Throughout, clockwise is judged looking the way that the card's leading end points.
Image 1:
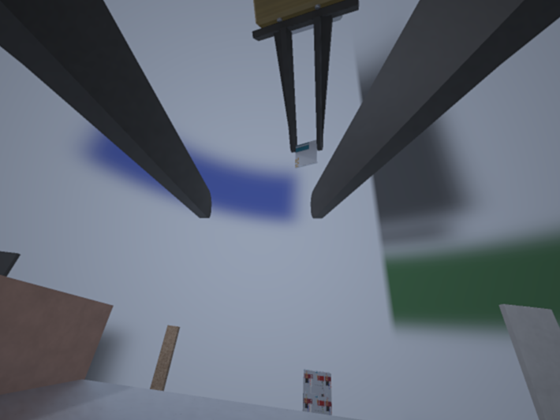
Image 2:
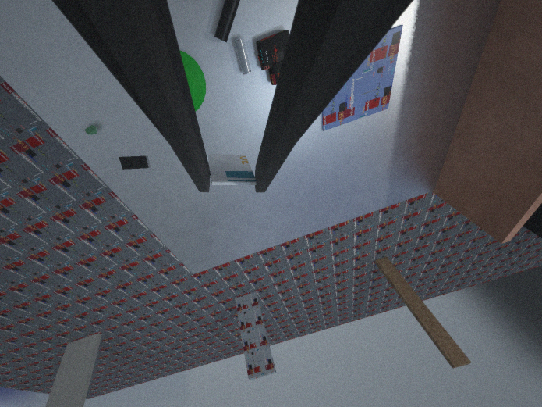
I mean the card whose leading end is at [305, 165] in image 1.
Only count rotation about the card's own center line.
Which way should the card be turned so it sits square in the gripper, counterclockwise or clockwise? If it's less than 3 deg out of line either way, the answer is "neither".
counterclockwise
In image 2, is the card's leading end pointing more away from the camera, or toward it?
away
